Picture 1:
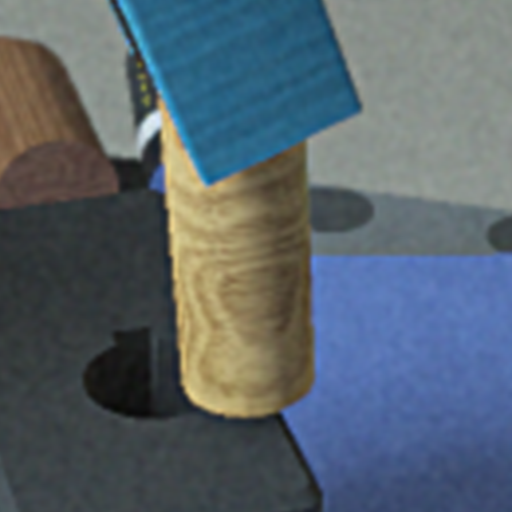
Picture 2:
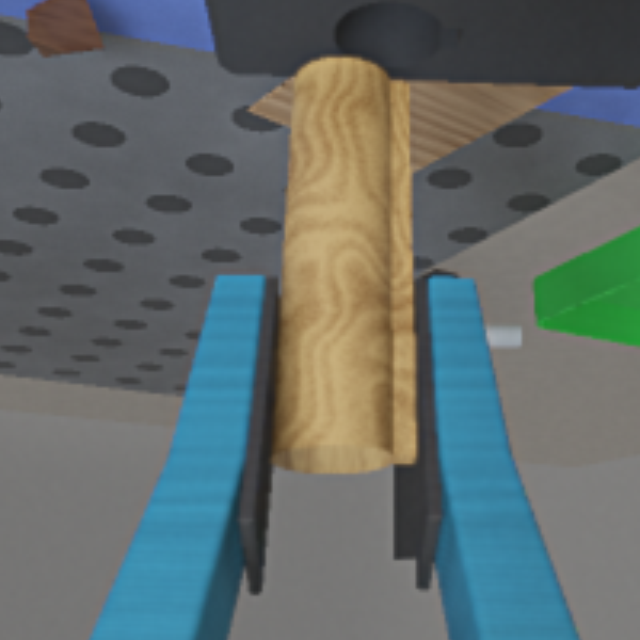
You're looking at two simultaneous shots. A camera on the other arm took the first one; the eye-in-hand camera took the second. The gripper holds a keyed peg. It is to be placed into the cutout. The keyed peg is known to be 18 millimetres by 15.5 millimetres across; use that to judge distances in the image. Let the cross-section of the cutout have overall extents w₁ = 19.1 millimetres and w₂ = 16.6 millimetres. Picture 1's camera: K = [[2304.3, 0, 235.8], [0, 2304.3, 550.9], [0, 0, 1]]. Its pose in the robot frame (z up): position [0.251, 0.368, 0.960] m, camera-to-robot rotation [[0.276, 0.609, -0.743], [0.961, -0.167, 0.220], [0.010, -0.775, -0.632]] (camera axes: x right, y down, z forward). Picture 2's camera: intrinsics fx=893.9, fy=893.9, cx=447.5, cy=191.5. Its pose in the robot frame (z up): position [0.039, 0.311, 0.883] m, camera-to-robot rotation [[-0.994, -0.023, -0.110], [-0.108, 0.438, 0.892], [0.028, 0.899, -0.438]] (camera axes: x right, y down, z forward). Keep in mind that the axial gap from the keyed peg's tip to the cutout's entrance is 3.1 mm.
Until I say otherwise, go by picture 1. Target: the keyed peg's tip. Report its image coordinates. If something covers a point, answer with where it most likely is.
[249, 376]
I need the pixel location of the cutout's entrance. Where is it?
[152, 378]
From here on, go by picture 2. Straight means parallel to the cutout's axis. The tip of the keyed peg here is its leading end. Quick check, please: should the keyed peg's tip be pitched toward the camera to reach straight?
Yes
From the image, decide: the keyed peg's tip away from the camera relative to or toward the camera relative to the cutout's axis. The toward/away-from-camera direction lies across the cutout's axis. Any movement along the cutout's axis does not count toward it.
Away
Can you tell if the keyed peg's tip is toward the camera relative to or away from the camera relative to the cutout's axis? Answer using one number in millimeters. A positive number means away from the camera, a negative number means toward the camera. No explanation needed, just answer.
10
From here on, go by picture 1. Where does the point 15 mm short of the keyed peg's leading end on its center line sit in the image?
[242, 267]
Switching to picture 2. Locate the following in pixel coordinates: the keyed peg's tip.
[343, 88]
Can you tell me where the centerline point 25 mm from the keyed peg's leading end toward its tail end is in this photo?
[339, 228]
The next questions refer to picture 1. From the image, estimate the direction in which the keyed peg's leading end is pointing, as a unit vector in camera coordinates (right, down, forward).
[0.05, 0.76, 0.64]
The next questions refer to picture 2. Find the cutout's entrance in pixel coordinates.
[389, 36]
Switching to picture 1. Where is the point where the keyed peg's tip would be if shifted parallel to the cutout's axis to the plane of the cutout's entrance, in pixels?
[249, 398]
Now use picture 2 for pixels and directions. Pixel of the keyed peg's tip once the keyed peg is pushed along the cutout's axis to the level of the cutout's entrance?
[343, 71]
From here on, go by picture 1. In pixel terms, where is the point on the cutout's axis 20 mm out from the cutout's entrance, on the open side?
[150, 232]
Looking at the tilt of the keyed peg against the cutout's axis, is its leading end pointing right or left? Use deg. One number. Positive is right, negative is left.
4
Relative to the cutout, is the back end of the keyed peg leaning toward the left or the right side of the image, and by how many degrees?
Toward the left side, 4 degrees
